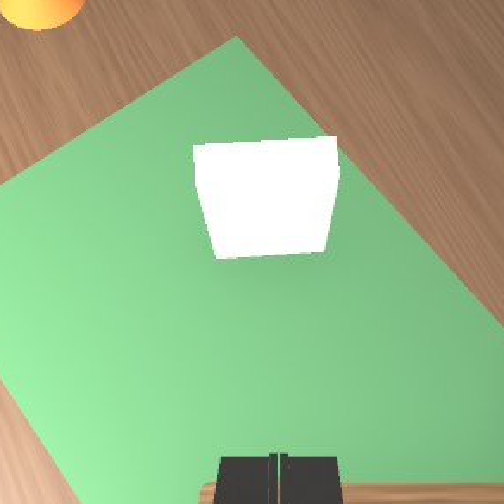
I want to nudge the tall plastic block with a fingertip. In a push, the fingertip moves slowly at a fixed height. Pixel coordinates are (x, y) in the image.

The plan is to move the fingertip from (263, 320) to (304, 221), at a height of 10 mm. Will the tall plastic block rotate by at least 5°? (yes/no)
yes
